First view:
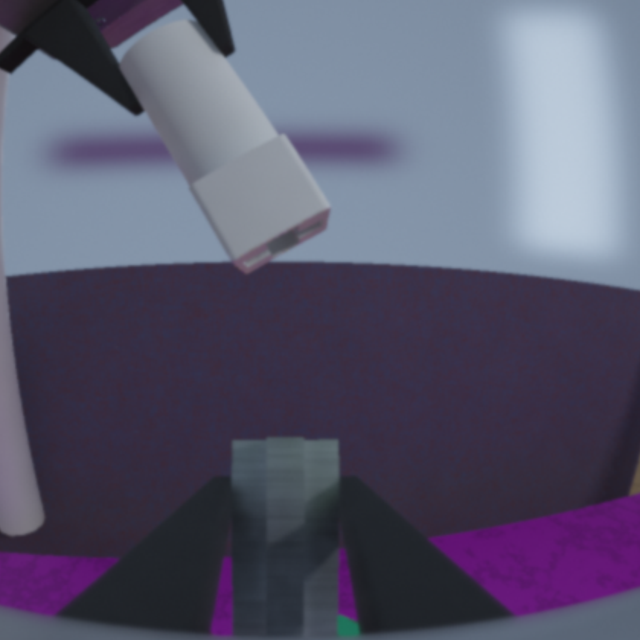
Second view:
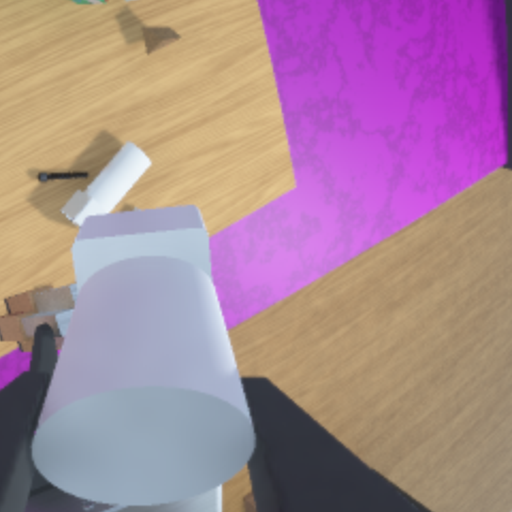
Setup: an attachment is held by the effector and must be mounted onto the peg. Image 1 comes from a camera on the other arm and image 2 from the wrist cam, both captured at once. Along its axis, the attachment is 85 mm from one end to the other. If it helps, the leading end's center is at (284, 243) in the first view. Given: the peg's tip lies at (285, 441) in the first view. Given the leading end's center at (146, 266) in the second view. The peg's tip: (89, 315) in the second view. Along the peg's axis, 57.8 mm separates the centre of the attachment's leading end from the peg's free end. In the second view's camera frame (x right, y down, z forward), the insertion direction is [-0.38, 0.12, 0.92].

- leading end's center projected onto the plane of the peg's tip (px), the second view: (79, 283)
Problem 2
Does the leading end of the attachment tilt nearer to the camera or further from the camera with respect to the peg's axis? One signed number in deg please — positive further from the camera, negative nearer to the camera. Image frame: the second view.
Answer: 28
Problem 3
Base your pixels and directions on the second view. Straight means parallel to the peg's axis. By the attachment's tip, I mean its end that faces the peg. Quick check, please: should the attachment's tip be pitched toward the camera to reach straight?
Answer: Yes
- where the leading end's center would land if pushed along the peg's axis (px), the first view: (285, 444)
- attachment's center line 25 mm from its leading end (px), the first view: (243, 175)
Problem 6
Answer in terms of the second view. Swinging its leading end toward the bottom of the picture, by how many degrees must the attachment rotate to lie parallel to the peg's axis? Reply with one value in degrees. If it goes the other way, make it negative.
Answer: 19
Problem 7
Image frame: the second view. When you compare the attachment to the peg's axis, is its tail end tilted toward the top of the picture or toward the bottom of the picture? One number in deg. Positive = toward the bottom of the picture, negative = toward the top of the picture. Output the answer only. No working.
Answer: 19
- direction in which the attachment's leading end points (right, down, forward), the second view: [0.03, -0.28, 0.96]
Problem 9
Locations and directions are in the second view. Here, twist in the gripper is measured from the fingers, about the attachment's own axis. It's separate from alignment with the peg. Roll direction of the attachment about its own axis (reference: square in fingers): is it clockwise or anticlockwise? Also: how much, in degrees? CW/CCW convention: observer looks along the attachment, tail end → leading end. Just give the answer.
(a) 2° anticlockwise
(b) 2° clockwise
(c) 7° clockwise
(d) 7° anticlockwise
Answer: d
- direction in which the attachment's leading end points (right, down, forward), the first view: [0.49, 0.87, 0.09]
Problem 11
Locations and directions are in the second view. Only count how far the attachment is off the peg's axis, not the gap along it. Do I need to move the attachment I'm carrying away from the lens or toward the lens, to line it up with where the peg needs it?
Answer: I need to move it away from the lens.
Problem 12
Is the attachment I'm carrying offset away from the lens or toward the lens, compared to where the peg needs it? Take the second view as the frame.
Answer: It's offset toward the lens.
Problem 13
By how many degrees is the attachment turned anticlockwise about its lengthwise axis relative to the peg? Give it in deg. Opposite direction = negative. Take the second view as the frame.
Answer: -8
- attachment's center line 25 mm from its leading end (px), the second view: (146, 299)
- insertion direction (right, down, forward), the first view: [0.00, 0.98, -0.19]
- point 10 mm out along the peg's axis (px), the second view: (99, 314)
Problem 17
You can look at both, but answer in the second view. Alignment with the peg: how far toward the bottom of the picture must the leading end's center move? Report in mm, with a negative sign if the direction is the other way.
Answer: 11
